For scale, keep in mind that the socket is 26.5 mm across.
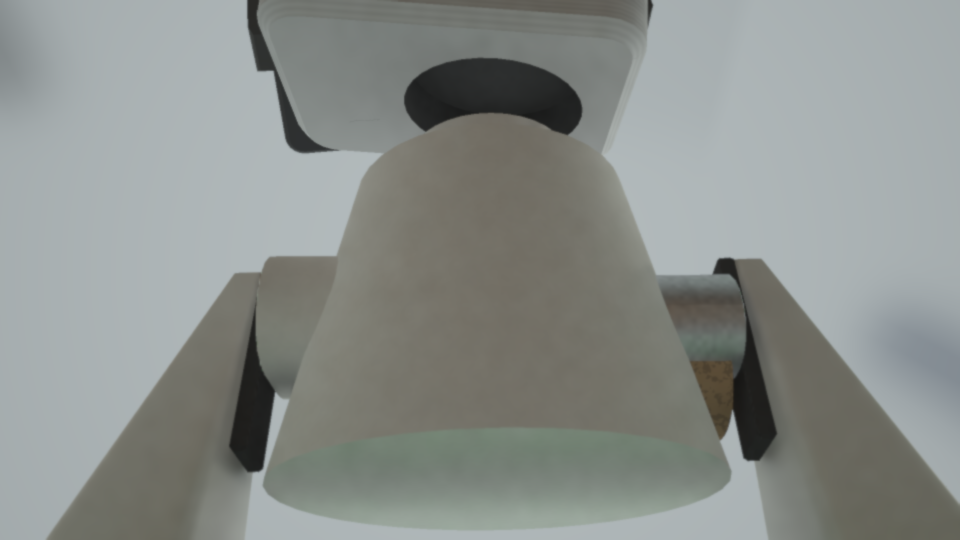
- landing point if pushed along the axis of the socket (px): [492, 109]

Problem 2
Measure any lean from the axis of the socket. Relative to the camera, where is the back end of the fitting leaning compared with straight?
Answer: Toward the camera
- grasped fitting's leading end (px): [488, 163]
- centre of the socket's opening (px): [492, 110]
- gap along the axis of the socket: 9.0 mm
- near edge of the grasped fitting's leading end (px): [491, 113]

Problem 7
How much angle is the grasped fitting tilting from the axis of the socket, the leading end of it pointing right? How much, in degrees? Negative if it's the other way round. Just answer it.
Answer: -4.9

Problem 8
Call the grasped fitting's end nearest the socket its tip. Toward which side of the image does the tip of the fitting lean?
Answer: Left
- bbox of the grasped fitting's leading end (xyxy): [409, 113, 568, 205]
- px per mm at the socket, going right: 6.7
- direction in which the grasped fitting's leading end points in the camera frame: [-0.01, -0.89, 0.46]

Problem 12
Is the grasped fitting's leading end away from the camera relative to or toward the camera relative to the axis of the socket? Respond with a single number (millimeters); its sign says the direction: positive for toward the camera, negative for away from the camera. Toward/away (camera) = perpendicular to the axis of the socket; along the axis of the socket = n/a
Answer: 0.2
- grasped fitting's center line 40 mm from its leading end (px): [495, 436]
